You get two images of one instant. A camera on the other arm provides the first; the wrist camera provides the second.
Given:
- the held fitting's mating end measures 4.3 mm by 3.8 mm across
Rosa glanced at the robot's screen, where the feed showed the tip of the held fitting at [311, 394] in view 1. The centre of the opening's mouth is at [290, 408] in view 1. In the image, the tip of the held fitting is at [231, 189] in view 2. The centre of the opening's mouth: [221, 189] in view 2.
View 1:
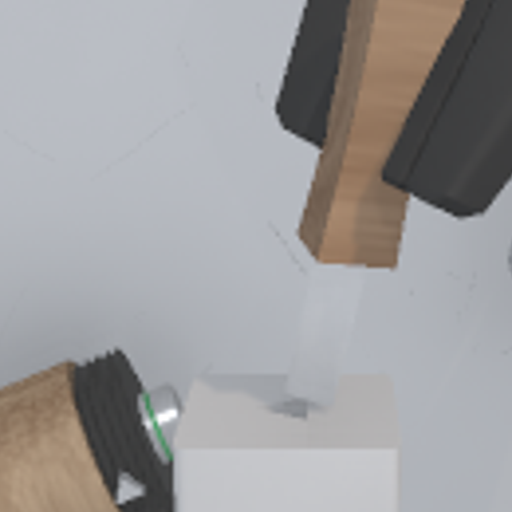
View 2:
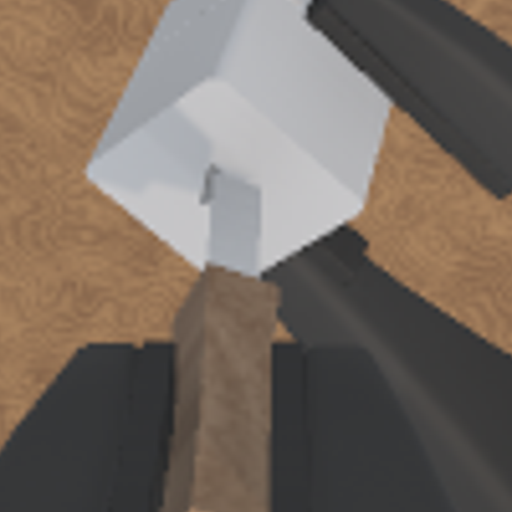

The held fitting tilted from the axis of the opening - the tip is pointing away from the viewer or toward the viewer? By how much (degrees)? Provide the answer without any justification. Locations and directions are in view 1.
7° away

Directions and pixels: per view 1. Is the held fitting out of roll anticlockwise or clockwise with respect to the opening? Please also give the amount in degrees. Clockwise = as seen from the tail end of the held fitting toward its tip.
18° anticlockwise

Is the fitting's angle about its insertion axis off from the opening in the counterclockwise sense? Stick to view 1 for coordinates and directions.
Yes.

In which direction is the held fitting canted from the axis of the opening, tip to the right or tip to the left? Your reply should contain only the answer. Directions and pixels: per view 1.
left

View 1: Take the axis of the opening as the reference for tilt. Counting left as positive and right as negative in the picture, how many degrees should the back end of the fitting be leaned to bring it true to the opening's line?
12°

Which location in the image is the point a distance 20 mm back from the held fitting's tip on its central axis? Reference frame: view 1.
[363, 177]

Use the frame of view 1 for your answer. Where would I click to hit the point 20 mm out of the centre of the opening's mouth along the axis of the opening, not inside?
[288, 180]

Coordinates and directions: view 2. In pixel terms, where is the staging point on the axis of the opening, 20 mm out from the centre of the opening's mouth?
[150, 373]

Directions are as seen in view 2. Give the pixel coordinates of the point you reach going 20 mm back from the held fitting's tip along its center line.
[221, 368]

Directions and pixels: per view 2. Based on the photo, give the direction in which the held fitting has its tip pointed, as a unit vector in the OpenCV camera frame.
[0.01, -0.53, 0.85]

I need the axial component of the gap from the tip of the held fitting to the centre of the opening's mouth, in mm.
1.2

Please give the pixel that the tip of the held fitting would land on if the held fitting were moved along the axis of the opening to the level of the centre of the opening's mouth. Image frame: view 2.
[234, 179]

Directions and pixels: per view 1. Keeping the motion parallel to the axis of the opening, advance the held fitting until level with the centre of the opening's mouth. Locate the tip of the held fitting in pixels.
[311, 408]
